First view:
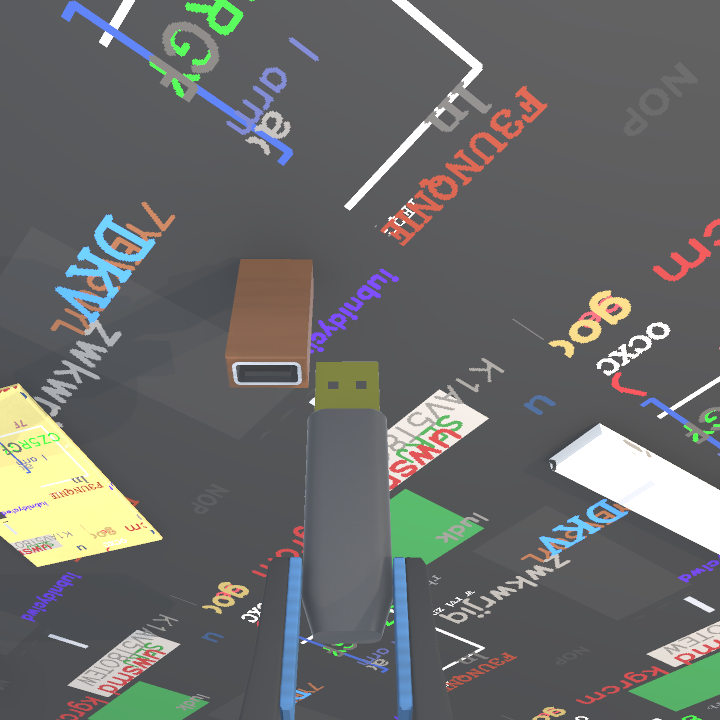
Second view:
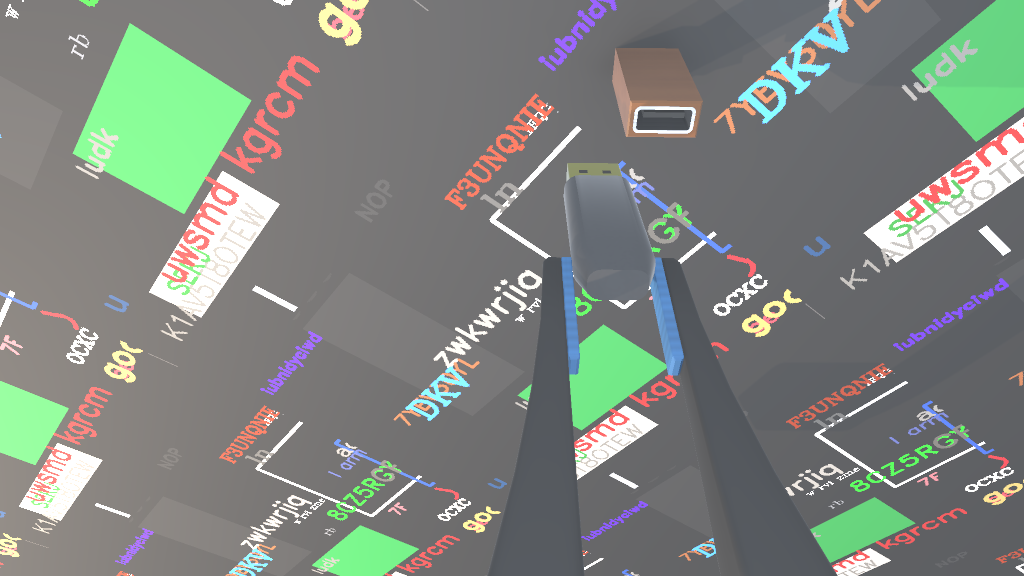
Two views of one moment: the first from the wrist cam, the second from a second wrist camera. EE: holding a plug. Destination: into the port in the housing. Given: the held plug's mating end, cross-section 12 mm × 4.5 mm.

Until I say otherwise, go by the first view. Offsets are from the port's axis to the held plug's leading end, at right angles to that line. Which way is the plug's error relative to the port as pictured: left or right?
Right
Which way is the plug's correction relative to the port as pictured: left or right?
Left
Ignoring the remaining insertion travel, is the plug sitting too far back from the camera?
No.
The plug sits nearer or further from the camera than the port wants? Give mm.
Nearer, 10.8 mm.
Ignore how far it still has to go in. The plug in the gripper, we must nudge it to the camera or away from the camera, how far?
Away from the camera, 10.8 mm.
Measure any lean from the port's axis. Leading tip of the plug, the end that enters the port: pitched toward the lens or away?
Toward the lens
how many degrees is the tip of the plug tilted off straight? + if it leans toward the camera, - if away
+8.7°
